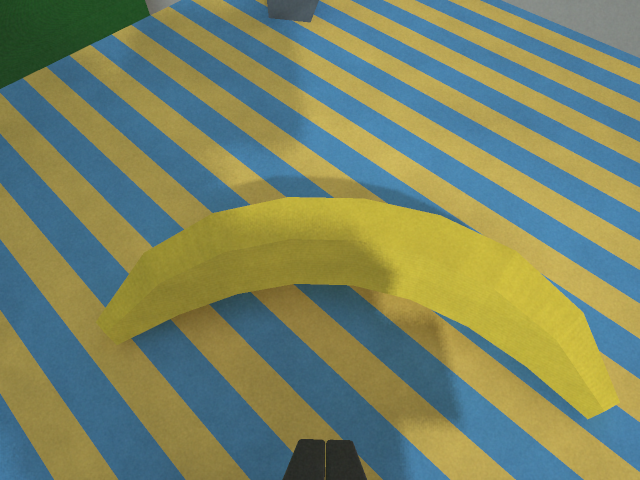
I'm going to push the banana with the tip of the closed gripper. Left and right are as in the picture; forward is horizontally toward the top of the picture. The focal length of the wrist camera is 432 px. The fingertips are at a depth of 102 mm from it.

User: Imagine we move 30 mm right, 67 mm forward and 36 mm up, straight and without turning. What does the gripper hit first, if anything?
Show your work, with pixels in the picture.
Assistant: Path of the gripper's tip: (325, 458) to (446, 139)
Height above the table: 12 mm to 48 mm
Nothing is in the way.
Answer: Nothing

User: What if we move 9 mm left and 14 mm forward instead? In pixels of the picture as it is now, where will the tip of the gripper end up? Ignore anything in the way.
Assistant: (288, 397)

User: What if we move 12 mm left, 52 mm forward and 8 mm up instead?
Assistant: (281, 252)
